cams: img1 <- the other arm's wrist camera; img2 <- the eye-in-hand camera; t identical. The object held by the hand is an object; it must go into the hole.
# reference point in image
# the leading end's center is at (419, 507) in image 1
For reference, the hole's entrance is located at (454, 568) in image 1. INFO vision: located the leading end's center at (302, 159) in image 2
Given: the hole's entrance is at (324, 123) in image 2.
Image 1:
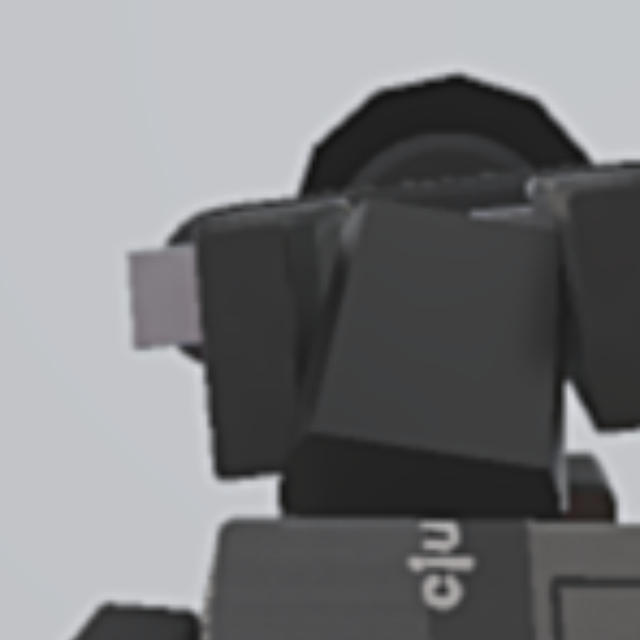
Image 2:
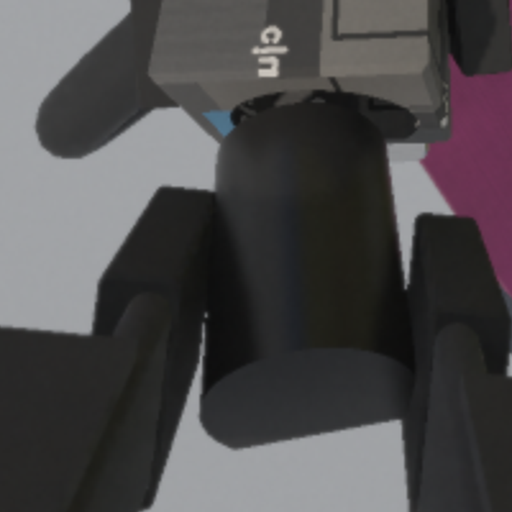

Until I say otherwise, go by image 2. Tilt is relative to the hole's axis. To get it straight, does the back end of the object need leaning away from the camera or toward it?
Away from the camera

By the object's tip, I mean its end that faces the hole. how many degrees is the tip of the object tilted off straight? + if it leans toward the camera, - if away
-21°

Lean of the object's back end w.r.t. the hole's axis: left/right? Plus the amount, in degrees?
Right, 6 degrees

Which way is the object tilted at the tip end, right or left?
Left

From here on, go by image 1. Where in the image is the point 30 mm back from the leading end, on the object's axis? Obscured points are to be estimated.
(451, 289)

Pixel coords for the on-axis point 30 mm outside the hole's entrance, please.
(446, 271)

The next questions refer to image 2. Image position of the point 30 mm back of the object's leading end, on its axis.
(309, 370)

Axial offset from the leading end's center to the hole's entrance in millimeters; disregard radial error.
6 mm

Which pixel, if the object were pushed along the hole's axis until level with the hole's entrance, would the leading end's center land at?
(305, 123)

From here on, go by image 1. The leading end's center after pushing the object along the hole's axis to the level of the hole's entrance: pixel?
(420, 569)

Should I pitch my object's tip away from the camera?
Yes.
